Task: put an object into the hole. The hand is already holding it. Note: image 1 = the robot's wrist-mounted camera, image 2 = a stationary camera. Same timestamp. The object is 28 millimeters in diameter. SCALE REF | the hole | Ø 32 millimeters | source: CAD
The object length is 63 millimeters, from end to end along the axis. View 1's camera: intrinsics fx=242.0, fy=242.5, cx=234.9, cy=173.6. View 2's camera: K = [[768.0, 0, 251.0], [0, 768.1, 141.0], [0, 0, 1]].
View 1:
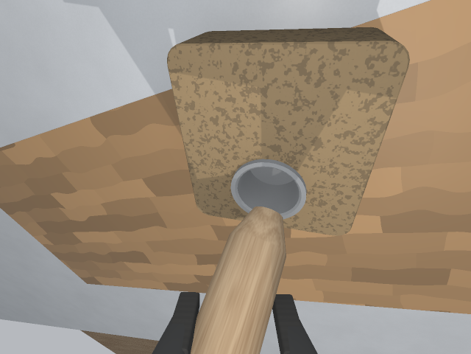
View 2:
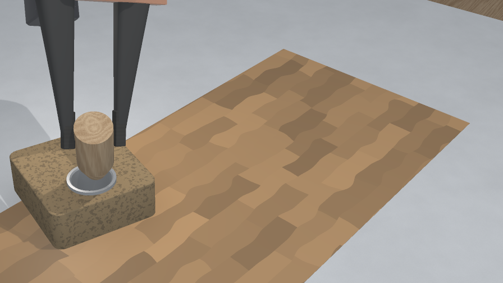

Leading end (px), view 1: [267, 213]
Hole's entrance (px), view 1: [267, 193]
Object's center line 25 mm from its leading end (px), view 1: [251, 263]
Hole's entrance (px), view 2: [91, 177]
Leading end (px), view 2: [96, 171]
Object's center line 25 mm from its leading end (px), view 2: [95, 155]
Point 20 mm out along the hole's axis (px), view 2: [89, 156]
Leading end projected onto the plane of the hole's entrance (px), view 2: [96, 180]
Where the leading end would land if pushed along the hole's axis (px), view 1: [270, 202]
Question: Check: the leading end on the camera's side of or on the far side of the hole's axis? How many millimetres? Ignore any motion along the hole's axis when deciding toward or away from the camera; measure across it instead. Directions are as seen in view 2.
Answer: 4.4 mm to the camera's side
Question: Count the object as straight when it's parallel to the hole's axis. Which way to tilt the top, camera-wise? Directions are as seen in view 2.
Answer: Away from the camera.
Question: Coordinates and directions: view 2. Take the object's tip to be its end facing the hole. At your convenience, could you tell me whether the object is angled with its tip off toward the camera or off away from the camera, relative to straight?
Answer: Away
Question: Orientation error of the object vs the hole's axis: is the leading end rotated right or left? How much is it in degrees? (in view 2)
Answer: 0.3° left
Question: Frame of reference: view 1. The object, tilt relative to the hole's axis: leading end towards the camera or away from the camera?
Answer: Towards
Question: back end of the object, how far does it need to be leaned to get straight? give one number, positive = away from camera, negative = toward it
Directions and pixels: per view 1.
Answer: -23.1°
